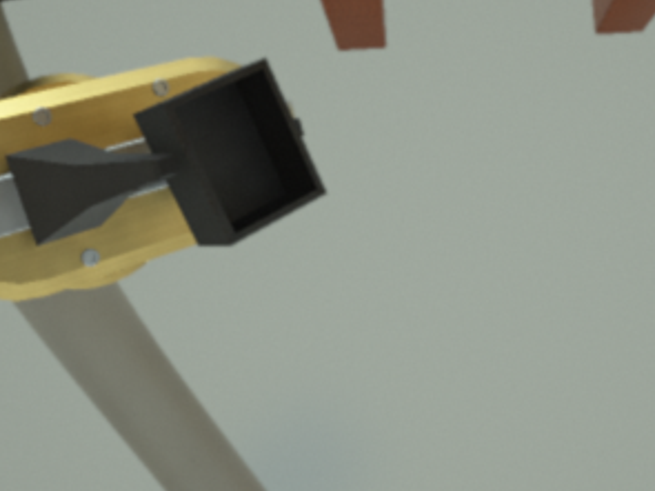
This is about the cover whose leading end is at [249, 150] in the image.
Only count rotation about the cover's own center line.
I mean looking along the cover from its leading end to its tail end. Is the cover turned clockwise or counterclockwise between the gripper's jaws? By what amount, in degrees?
Counterclockwise, 9°

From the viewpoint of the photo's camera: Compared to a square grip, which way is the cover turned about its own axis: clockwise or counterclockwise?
Counterclockwise

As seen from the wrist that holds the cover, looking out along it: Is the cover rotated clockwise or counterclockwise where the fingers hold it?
Clockwise
